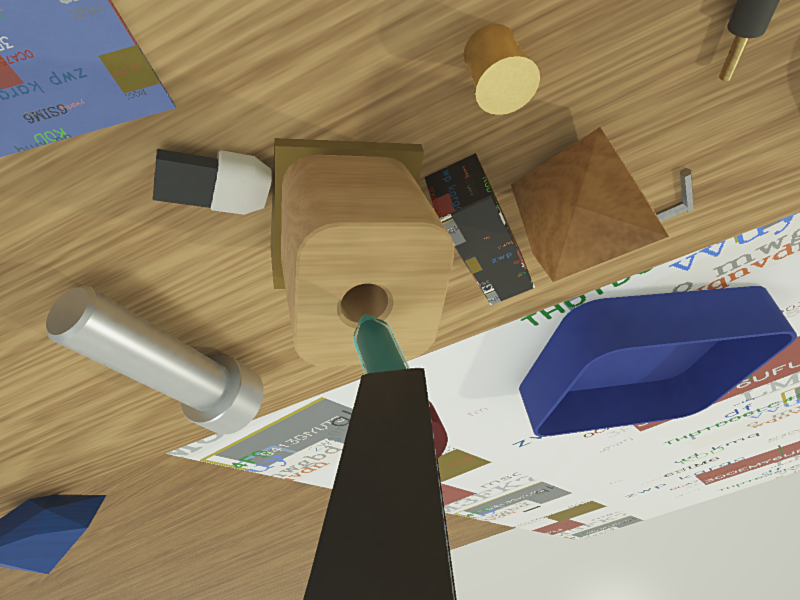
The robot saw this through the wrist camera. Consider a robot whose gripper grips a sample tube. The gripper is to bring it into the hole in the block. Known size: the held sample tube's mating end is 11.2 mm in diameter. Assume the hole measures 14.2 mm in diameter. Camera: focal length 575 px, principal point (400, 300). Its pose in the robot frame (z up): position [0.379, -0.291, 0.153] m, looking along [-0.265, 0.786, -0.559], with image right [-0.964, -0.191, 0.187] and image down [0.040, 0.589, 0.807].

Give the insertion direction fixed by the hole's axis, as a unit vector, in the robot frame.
[0.00, 0.32, -0.95]
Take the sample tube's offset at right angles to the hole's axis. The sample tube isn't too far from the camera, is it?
Yes, it is.
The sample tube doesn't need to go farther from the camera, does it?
No, it doesn't.
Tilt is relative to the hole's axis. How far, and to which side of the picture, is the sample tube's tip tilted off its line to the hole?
2° to the left
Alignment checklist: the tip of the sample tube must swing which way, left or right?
right
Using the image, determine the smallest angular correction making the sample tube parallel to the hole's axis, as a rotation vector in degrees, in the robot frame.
[-8, 0, 0]
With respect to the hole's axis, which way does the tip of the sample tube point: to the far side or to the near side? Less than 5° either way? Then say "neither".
Far side
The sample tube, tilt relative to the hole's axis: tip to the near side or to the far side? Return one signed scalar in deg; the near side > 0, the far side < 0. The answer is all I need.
-7
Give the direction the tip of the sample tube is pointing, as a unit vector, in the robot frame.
[0.00, 0.44, -0.90]
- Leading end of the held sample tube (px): (365, 318)
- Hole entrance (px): (365, 306)
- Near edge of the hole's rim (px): (359, 287)
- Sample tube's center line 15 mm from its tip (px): (376, 345)
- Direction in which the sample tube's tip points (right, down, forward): [-0.25, -0.46, 0.85]
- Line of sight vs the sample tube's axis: 32°
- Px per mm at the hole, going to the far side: 2.7
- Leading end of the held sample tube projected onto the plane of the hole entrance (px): (364, 316)
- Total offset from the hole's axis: 3.6 mm
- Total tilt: 8°
